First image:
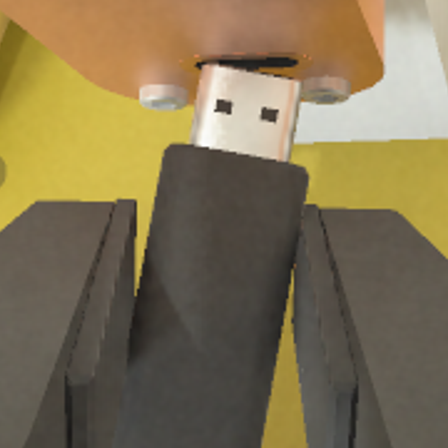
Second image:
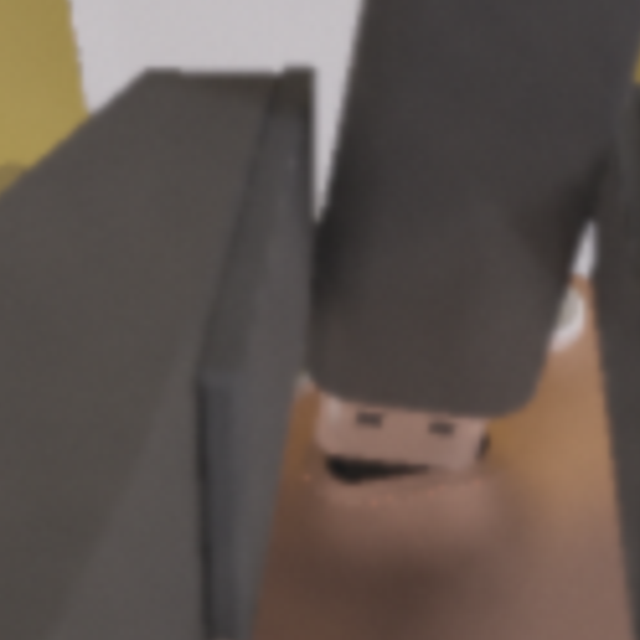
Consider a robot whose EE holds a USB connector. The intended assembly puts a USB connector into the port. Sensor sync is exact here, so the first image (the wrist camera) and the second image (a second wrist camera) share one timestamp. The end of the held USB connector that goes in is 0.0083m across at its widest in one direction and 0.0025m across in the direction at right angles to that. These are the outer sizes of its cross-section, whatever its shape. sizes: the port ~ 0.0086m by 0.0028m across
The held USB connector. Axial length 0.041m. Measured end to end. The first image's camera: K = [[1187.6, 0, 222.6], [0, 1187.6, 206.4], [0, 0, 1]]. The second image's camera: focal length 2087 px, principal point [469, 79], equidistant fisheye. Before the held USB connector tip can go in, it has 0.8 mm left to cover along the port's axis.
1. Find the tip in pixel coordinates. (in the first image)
[253, 72]
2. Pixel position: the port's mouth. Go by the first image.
[246, 63]
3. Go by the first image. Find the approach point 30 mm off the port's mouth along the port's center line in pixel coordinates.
[235, 443]
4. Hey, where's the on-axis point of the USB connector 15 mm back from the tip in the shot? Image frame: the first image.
[219, 256]
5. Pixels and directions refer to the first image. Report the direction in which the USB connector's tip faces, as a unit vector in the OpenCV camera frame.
[0.18, -0.98, 0.07]
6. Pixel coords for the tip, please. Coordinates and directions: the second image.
[395, 445]
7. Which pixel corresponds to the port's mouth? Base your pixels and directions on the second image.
[407, 451]
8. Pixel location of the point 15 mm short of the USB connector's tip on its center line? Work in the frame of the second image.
[446, 242]
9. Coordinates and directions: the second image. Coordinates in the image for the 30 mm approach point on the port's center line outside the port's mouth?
[410, 48]
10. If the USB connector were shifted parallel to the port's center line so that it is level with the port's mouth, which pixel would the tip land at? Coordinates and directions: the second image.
[396, 454]
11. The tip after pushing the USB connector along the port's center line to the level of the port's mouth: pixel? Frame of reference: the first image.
[253, 63]
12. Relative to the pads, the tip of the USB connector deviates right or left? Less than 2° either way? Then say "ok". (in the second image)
left
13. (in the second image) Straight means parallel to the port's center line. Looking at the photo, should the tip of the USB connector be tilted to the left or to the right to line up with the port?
To the right.
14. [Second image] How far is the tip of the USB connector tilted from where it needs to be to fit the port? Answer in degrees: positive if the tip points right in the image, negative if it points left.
-8.9°
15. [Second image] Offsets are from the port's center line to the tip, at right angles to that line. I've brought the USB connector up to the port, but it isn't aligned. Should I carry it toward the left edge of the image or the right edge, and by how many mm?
The right edge, 0.6 mm
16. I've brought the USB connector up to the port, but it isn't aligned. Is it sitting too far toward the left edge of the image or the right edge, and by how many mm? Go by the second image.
The left edge, 0.6 mm
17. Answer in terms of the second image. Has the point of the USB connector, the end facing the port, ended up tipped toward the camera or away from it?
Toward the camera
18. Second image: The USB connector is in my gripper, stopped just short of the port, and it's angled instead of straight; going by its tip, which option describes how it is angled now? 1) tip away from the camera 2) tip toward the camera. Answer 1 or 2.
2
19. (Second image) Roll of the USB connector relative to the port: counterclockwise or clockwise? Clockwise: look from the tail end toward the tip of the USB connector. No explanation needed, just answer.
clockwise
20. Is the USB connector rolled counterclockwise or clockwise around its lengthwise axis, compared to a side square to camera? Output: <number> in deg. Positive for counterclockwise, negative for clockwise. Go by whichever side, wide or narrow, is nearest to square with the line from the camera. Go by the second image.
9.0
